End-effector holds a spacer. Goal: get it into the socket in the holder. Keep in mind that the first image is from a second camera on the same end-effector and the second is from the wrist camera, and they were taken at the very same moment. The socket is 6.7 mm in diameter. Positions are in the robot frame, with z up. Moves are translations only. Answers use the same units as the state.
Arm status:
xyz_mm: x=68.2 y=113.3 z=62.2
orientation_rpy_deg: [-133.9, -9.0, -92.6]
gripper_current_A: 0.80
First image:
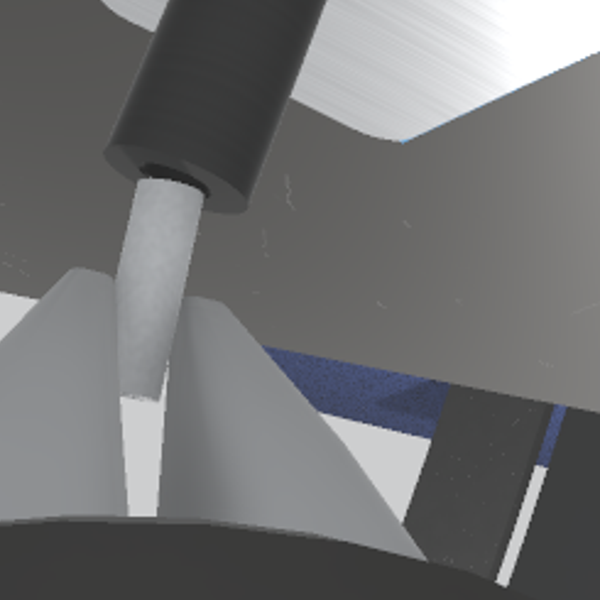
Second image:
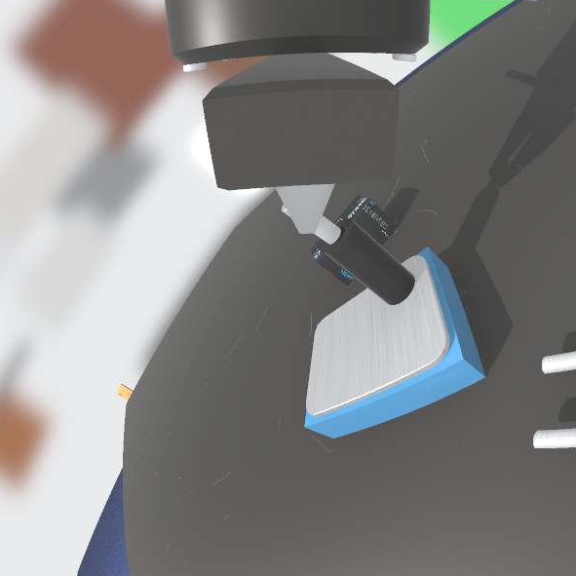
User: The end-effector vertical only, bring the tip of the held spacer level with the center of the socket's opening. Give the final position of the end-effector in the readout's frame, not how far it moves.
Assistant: x=68.2 y=113.3 z=61.6
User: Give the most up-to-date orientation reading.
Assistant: [-133.9, -9.0, -92.6]
